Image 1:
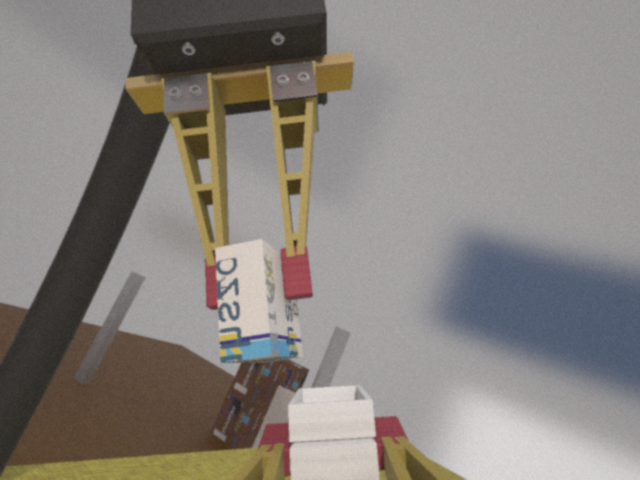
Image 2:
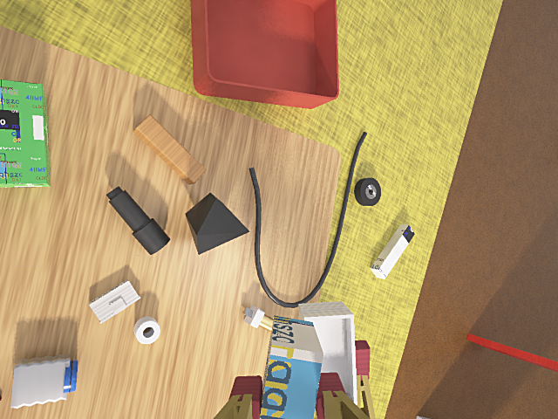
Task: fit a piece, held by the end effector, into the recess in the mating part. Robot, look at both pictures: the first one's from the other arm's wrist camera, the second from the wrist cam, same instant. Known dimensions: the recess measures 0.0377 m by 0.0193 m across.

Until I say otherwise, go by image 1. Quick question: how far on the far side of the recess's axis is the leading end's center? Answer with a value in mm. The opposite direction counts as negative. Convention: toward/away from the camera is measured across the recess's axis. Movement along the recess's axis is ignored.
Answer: +8.1
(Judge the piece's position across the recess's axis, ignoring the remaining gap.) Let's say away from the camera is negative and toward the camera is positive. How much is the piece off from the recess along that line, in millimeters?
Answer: -8.1 mm
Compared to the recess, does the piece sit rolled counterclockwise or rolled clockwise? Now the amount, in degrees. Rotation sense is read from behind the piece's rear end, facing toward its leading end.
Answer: Clockwise, 12°
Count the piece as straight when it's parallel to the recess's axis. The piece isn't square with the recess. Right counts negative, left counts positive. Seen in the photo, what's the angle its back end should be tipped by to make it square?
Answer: -3°
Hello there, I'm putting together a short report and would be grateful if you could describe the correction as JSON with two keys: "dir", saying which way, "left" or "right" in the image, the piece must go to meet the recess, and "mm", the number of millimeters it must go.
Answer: {"dir": "right", "mm": 20.1}
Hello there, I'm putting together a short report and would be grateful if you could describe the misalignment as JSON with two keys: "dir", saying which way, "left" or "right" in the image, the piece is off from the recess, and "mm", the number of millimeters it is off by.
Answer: {"dir": "left", "mm": 20.1}
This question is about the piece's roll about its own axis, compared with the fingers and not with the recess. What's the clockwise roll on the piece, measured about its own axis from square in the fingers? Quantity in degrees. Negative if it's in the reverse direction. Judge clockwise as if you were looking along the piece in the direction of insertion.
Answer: +12
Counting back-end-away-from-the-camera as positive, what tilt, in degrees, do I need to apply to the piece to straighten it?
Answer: -4 degrees
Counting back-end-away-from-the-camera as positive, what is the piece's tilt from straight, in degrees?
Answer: 4 degrees
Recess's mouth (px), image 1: (329, 393)
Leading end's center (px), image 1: (266, 359)
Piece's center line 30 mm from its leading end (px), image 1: (259, 273)
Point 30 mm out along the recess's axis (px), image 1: (323, 297)
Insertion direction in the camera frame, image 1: [0.06, 0.96, -0.26]
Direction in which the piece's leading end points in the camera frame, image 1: [0.12, 0.94, -0.32]
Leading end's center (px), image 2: (286, 361)
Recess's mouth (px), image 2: (331, 361)
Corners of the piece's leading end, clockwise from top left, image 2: (273, 315), (312, 322), (299, 407), (259, 400)
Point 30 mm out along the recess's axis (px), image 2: (348, 398)
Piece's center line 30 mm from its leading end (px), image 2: (288, 396)
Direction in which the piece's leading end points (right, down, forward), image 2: [0.00, 0.06, 1.00]
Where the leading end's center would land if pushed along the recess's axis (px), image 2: (284, 350)
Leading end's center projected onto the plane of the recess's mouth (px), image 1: (267, 395)
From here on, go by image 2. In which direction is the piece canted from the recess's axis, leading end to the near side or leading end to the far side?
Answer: Far side
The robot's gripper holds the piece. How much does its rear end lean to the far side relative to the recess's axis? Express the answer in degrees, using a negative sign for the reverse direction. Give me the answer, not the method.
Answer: -4
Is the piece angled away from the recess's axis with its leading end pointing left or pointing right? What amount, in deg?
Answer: Right, 3°
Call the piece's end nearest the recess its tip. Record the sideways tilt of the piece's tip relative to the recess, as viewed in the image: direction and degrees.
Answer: Right, 3°
